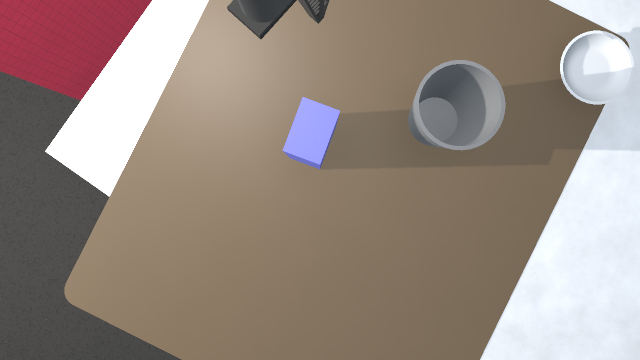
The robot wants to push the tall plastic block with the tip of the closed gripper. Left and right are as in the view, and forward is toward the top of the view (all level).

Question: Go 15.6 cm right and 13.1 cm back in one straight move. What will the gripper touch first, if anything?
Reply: Nothing
